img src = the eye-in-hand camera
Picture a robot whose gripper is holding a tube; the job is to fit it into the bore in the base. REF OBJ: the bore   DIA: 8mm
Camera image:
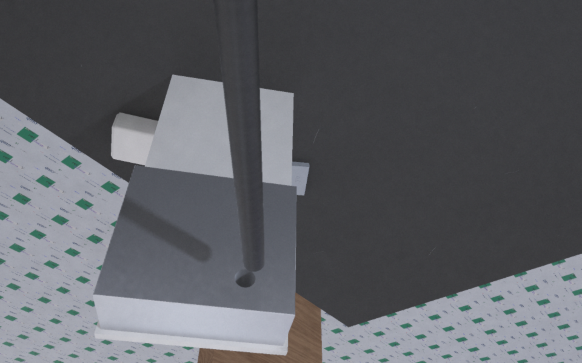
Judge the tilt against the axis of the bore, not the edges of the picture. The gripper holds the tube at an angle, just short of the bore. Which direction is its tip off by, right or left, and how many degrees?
Right, 7 degrees
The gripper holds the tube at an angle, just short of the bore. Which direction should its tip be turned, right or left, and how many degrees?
Left, 7 degrees
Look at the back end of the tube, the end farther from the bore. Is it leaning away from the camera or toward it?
Toward it
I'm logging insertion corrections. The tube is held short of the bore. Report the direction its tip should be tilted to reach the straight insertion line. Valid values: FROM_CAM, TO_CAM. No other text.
TO_CAM
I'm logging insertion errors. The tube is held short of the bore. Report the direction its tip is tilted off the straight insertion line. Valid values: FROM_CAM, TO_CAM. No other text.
FROM_CAM
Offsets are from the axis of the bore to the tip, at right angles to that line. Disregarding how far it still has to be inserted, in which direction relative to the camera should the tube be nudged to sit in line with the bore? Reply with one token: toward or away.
away
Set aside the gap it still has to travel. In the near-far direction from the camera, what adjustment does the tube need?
Move it farther from the camera.
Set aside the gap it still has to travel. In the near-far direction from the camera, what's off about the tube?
It's too near the camera.
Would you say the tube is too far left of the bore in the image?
No
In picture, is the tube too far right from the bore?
Yes
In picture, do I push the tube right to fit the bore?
No
